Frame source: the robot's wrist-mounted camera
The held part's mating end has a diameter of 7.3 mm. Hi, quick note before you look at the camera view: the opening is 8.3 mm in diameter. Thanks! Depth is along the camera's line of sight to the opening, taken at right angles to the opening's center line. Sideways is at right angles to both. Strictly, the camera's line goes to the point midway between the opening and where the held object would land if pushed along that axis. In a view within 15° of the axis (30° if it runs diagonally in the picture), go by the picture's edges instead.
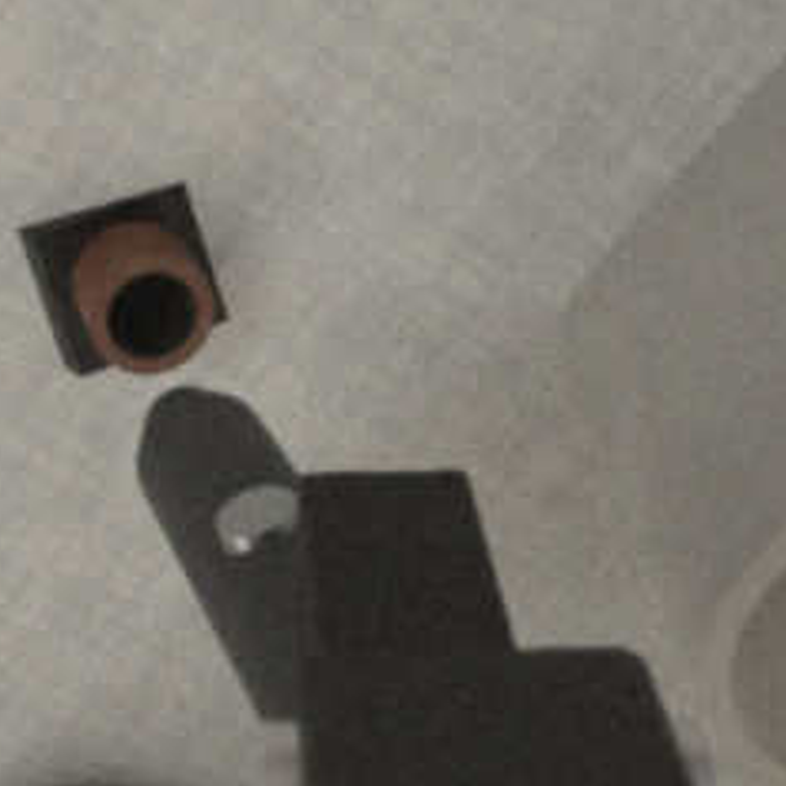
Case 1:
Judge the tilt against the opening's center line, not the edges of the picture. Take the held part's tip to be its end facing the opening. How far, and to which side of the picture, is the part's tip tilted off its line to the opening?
2° to the left
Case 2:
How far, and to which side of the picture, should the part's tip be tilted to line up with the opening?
2° to the right
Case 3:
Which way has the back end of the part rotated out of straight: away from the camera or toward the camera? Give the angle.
Toward the camera, 2°
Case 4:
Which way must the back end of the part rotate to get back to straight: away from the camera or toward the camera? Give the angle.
Away from the camera, 2°
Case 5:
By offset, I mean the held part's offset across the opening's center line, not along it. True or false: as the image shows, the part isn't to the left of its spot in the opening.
False
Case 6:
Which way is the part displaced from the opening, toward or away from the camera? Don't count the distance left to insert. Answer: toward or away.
away
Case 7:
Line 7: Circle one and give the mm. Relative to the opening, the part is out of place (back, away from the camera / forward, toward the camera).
Back, away from the camera, 2 mm
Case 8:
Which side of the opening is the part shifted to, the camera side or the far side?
The far side, 2 mm.
